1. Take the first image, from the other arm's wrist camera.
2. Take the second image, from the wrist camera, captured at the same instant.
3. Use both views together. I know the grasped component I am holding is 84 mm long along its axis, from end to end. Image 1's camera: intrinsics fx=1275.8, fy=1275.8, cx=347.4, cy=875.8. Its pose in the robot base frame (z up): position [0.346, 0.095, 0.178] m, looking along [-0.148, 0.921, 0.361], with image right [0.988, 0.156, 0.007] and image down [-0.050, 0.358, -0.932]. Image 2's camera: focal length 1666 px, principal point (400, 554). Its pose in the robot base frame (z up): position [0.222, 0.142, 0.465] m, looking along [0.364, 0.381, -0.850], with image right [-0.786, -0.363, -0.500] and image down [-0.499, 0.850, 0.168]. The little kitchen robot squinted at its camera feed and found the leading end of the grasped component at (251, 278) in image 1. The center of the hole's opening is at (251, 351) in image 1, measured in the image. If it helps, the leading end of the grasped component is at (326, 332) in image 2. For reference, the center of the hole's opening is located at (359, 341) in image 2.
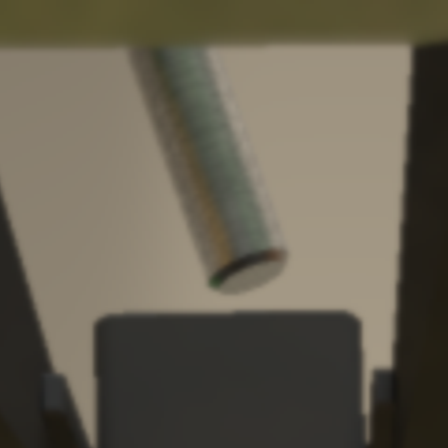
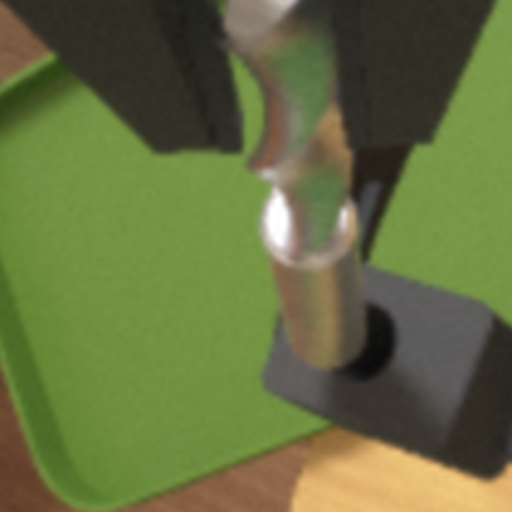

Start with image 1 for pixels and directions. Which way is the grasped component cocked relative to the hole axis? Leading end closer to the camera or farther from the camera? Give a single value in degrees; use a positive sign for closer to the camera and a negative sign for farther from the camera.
-10
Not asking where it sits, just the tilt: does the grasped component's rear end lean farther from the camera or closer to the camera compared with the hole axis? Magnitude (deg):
Closer, 10°
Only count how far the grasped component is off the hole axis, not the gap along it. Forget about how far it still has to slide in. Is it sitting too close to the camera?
No
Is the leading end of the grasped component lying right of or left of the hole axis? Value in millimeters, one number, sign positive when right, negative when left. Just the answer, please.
0.2
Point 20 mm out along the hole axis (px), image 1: (247, 173)
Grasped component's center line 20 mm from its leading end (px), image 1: (187, 95)
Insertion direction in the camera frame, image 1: [0.03, 1.00, -0.04]
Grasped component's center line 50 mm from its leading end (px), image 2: (300, 172)
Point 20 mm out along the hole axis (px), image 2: (292, 300)
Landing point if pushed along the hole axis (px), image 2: (354, 350)
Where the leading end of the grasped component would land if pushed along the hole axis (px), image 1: (253, 356)
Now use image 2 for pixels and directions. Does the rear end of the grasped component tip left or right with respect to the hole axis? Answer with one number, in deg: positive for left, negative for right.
-21
